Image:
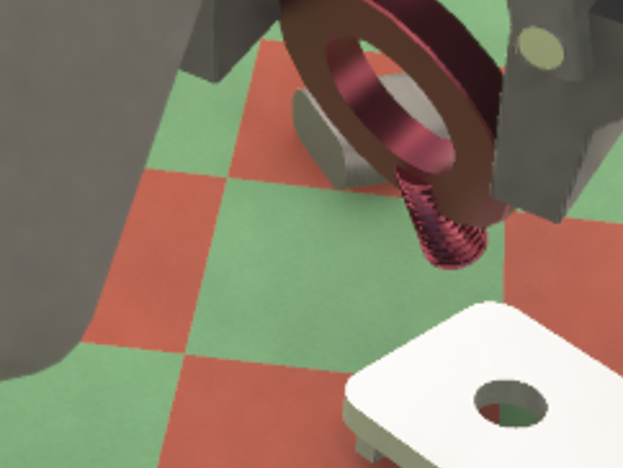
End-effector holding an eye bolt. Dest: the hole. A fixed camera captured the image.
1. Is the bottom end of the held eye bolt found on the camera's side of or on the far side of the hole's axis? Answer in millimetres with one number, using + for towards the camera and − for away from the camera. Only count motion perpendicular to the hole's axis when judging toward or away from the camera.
-4

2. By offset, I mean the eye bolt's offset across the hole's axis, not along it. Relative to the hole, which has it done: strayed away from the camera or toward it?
away

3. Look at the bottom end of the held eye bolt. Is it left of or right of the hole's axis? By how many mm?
Left, 9 mm

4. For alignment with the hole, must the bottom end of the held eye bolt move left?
No

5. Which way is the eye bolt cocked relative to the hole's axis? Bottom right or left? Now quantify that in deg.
Right, 17°

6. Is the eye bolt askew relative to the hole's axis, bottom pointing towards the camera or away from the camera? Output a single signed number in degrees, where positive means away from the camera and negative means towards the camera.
16

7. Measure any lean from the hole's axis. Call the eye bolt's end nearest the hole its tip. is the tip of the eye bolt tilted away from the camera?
yes

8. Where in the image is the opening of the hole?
(510, 403)

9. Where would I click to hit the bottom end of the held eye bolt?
(456, 245)

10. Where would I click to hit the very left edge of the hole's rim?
(473, 397)

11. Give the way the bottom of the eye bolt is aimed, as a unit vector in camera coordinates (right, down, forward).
[0.22, 0.69, 0.69]

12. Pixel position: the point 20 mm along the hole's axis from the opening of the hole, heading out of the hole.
(533, 267)

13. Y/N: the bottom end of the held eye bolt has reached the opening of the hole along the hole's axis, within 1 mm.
No

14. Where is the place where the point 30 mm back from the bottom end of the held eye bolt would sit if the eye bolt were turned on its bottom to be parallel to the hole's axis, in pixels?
(487, 20)

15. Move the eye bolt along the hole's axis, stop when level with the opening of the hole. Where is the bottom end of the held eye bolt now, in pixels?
(438, 371)
